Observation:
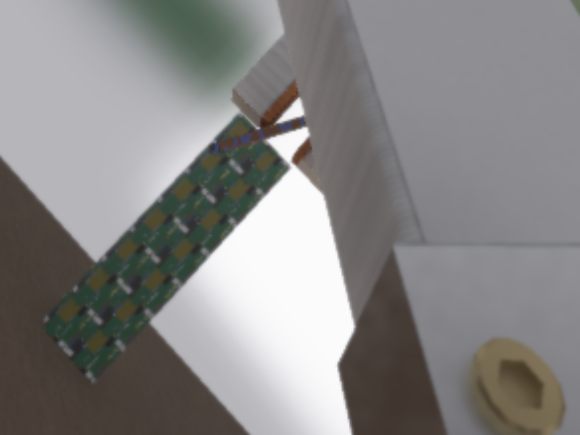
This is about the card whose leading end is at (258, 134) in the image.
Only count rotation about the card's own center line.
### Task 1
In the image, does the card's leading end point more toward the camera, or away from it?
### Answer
Toward
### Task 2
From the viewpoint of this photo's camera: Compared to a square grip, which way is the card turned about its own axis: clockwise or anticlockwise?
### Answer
Clockwise
